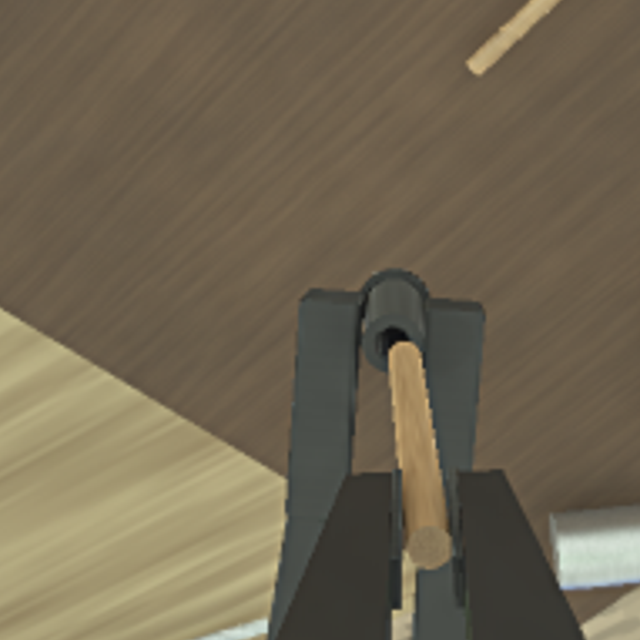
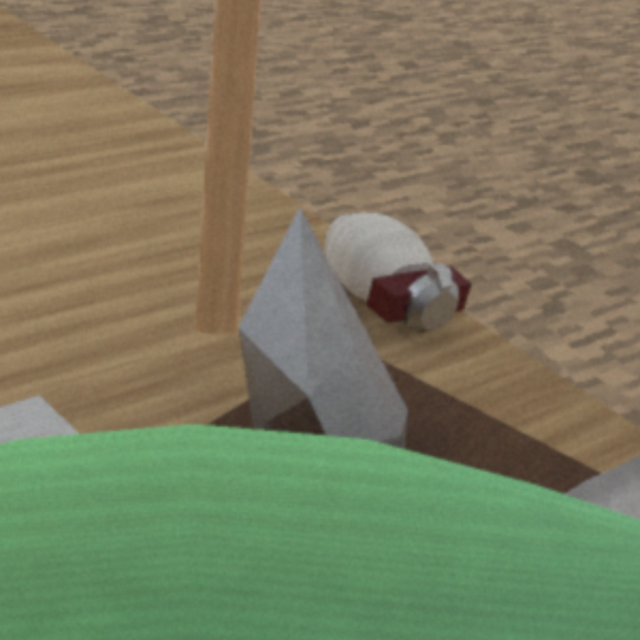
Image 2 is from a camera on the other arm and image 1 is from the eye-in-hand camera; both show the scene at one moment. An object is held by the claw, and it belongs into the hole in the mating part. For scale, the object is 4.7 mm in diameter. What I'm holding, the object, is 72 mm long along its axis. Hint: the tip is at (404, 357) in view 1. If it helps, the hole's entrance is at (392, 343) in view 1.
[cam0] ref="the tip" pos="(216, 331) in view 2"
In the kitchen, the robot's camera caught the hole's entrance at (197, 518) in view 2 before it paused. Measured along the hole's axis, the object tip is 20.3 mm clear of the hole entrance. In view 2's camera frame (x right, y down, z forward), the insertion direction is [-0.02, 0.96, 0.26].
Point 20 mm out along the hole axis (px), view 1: (391, 380)
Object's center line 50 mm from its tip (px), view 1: (420, 475)
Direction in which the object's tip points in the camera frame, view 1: [-0.04, -0.26, 0.97]
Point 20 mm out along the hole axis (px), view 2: (201, 338)
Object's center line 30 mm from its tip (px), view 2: (235, 39)
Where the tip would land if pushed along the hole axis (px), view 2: (211, 509)
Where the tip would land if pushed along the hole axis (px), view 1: (405, 321)
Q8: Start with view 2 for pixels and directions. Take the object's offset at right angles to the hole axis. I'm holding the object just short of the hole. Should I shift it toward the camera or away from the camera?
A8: I should shift it toward the camera.
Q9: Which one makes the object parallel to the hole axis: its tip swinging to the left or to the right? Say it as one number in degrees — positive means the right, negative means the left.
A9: 2
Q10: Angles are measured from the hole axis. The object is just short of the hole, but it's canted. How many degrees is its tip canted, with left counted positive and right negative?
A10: +2°
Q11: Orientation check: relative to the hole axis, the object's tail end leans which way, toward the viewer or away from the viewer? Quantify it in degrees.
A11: 0°
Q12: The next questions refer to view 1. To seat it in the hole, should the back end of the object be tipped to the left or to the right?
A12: left
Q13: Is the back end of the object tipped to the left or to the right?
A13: right
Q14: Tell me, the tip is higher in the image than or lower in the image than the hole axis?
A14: Higher
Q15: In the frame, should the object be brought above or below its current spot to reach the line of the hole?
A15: Below
